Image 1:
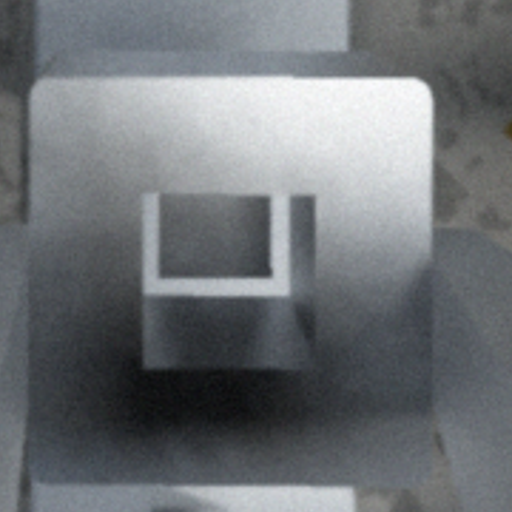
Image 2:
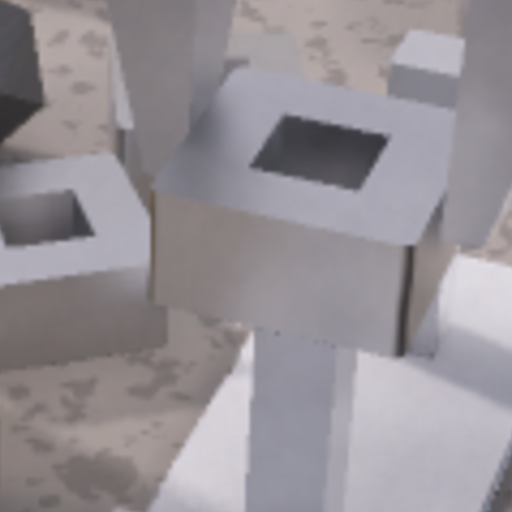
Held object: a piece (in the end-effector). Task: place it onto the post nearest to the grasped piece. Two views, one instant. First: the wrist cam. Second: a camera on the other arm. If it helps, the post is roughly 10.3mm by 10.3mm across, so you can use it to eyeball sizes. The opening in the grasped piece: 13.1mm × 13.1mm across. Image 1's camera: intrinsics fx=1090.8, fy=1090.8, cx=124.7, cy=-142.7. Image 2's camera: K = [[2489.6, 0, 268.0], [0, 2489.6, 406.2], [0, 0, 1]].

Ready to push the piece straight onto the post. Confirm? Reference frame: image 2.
Yes. It's lined up and straight, so slide it straight on.
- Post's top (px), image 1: (215, 221)
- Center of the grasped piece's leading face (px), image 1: (215, 221)
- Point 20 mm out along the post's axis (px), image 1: (235, 303)
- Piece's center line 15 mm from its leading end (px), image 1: (229, 279)
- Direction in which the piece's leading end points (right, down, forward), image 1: [0.01, 0.04, 1.00]
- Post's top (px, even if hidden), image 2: (312, 264)
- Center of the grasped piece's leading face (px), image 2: (312, 263)
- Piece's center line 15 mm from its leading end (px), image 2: (320, 153)
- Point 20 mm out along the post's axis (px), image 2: (323, 116)
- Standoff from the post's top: 0.1 mm
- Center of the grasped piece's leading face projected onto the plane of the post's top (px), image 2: (312, 264)
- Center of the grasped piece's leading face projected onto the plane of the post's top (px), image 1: (215, 221)
